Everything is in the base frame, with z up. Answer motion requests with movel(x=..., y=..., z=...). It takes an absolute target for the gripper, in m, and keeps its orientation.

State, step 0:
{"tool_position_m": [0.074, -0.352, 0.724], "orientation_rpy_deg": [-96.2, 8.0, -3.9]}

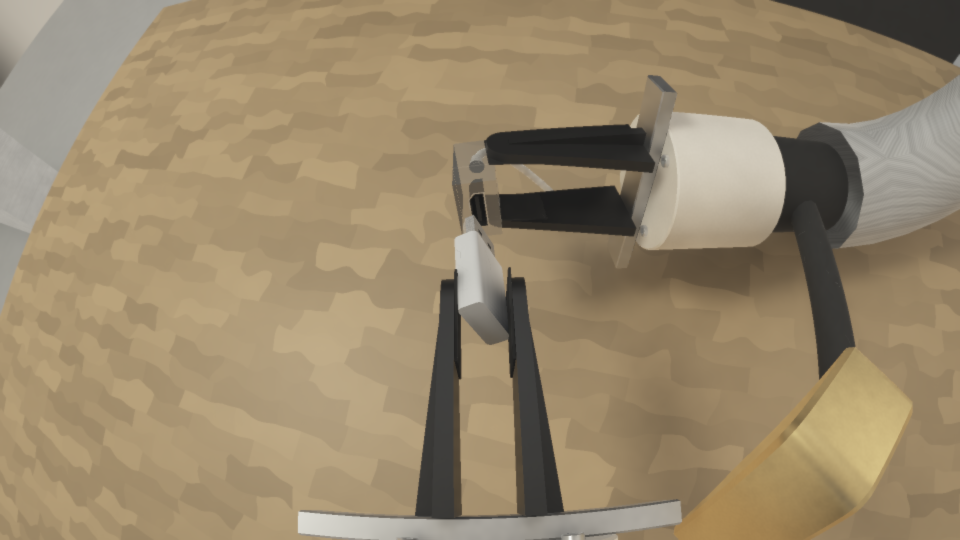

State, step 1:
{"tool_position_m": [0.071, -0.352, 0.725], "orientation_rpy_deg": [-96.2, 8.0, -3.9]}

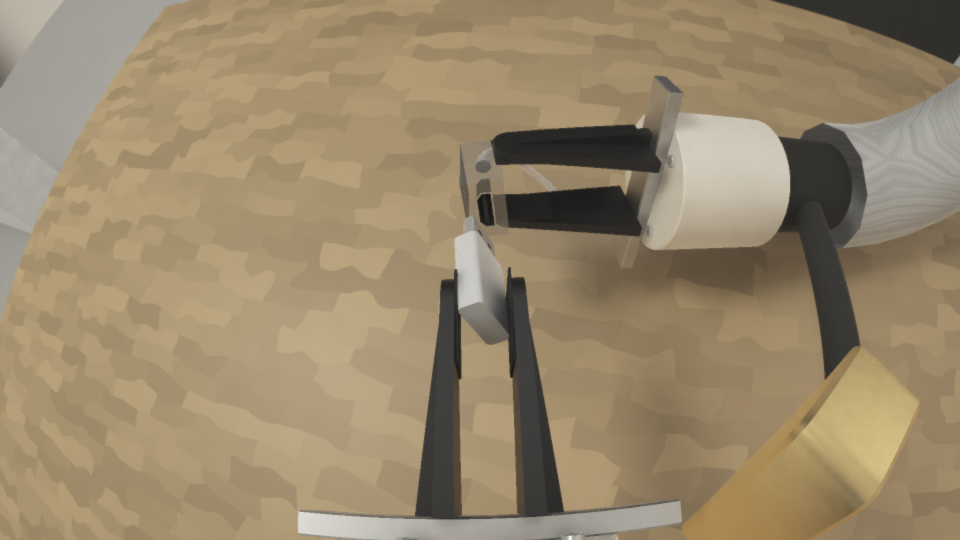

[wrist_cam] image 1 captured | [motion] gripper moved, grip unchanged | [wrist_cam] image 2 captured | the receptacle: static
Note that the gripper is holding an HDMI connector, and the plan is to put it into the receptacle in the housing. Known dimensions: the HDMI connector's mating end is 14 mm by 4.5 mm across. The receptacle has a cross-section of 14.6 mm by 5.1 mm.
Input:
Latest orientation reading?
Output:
[-96.2, 8.0, -3.9]

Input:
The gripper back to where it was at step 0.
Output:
movel(x=0.074, y=-0.352, z=0.724)
